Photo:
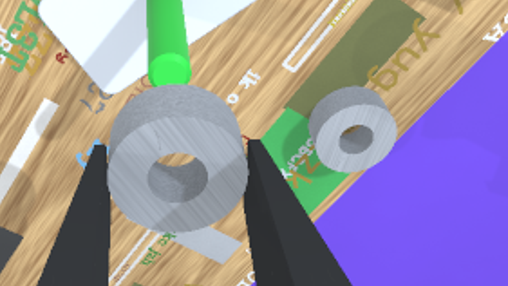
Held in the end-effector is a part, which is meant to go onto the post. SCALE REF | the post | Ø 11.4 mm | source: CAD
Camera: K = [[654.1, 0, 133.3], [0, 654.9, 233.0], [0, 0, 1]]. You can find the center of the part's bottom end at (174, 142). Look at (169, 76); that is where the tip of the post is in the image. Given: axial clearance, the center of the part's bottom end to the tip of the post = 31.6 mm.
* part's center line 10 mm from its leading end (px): (176, 168)
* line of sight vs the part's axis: 32 degrees
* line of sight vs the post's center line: 27 degrees
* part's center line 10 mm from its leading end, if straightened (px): (176, 168)
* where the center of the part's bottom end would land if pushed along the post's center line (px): (169, 77)
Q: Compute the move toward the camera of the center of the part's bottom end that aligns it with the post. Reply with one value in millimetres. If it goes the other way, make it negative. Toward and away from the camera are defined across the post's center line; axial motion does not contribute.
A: 0.2
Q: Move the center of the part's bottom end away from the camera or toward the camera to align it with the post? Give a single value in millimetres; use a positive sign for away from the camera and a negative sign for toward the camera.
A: -0.2
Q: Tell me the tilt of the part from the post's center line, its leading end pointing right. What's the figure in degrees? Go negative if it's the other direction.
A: 0
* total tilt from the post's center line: 0 degrees
